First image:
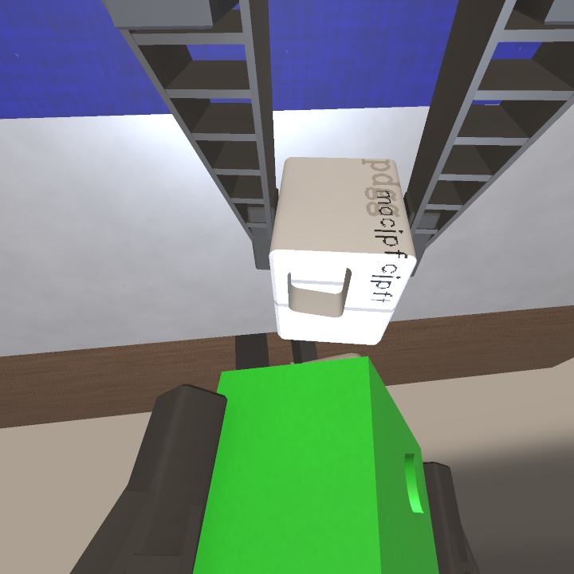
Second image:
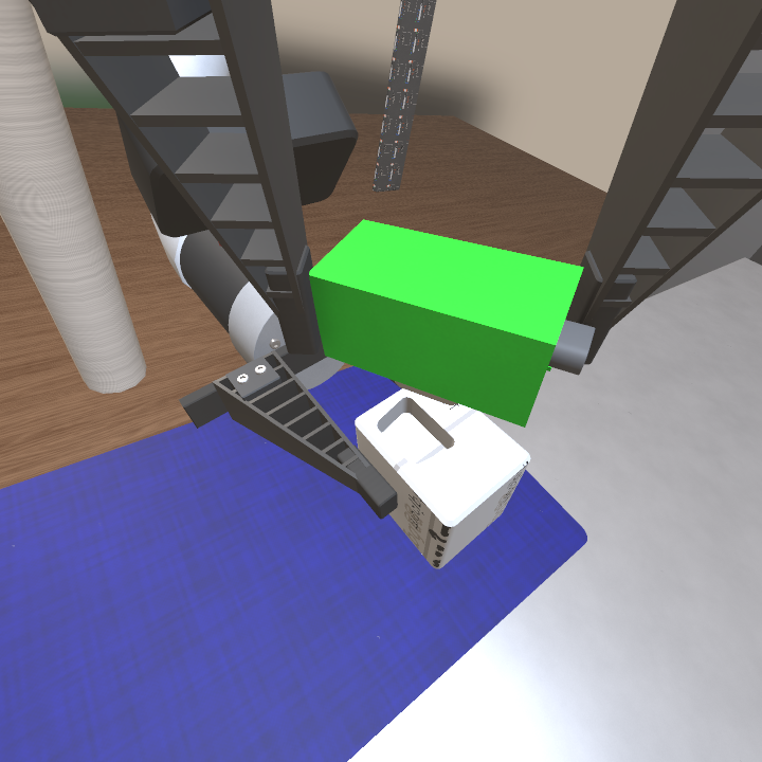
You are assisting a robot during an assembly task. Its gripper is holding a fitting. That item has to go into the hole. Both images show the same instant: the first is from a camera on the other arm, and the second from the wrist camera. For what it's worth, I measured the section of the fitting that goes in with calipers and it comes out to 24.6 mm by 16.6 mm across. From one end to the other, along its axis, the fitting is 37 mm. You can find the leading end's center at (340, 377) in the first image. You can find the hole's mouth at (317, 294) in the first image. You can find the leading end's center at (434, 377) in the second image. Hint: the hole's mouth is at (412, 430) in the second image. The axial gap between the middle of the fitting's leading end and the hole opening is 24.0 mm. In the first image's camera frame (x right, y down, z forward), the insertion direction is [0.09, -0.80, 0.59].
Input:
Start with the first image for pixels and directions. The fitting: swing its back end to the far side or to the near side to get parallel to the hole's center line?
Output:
far side
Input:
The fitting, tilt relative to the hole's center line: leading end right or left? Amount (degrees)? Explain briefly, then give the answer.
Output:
Leading end at (340, 377)
30 mm back along its center line: (340, 531)
If it were straight, that would be at (342, 531)
The difference has a component of 2.6 px left
At about 5.43 px/mm, that's 2.6 / 5.43 = 0.5 mm
Its back end leans asin(0.5 / 30) = 1° that way, so its leading end points right
So: 1 degree right
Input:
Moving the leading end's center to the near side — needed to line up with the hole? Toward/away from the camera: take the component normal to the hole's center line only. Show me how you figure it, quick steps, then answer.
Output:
The first image: leading end at (340, 377), hole at (317, 294)
The second image: leading end at (434, 377), hole at (412, 430)
Let g be the gap along the axis, d the offset away from the first image's camera, and s the offset to the right in the first image
s ≈ 6.4 mm
In the first image it looks 20.2 mm out along the axis: 0.82 g + 0.58 d - 0.03 s = 20.2
In the second image it looks 16.2 mm out along the axis: 0.54 g - 0.56 d + 0.63 s = 16.2
Solving: g = 23.9 mm, d = 1.3 mm
So: yes
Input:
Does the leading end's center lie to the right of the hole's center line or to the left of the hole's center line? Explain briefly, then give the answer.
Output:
Leading end at (340, 377), hole at (317, 294)
Gap along the axis ≈ 24.0 mm
Pushed straight in, it lands at (339, 297)
Its miss has a component of 22.0 px right
Scale that way ≈ 3.45 px/mm
Offset = 22.0 / 3.45 = 6.4 mm
So: right
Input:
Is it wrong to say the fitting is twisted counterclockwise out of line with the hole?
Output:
No
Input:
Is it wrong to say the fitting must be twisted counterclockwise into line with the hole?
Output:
Yes
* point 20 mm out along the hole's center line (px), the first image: (314, 358)
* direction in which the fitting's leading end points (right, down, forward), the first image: [0.11, -0.78, 0.62]
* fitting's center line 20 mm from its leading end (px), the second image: (438, 325)
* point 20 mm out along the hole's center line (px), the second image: (415, 394)
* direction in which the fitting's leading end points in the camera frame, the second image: [0.06, 0.65, 0.76]
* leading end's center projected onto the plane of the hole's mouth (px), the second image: (429, 422)
